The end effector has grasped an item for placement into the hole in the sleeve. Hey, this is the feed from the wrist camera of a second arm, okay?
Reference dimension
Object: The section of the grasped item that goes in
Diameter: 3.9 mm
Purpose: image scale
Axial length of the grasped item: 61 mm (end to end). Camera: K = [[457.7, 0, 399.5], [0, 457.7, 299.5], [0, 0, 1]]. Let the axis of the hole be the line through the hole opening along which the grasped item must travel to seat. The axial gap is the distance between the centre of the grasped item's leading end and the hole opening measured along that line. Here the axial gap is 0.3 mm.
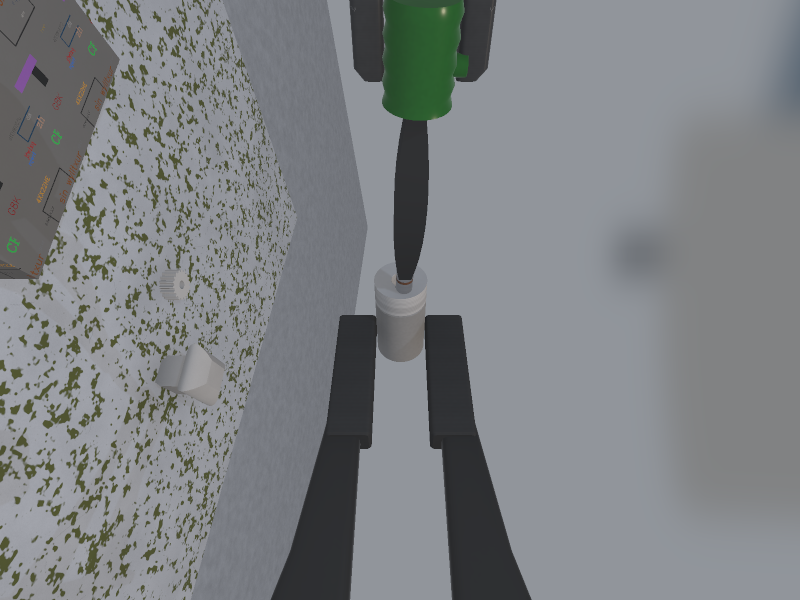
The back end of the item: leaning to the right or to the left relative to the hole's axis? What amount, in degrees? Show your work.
Leading end at [403, 288]
50 mm back along its center line: [418, 74]
If it were straight, that would be at [405, 66]
The difference has a component of 12.8 px to the right
At about 6.42 px/mm, that's 12.8 / 6.42 = 2.0 mm
Its back end leans asin(2.0 / 50) = 2° that way, so its leading end points to the left
So: right, 2°
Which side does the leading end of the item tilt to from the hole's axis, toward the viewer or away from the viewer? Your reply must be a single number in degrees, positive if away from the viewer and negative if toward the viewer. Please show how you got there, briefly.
If it were straight, the item would be seen about 44° from end-on
It's seen about 41° from end-on
Its back end leans 44 - 41 = 3° toward the viewer, so its leading end points away from the viewer
So: 3
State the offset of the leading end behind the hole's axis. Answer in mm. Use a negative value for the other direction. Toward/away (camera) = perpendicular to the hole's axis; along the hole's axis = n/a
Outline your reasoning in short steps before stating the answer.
Leading end at [403, 288], hole at [400, 279]
Gap along the axis ≈ 0.3 mm
Pushed straight in, it lands at [403, 288]
Its miss has a component of 9.3 px toward the viewer
Scale that way ≈ 2.95 px/mm
Offset = 9.3 / 2.95 = 3.2 mm
So: -3.2
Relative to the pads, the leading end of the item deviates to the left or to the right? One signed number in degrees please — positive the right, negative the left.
-2
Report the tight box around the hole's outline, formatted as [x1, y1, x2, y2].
[391, 273, 409, 286]
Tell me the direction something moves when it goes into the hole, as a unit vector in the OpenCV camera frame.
[0.00, 0.68, 0.73]
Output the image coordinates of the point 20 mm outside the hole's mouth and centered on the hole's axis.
[400, 212]
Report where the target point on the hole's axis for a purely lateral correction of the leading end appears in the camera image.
[400, 278]
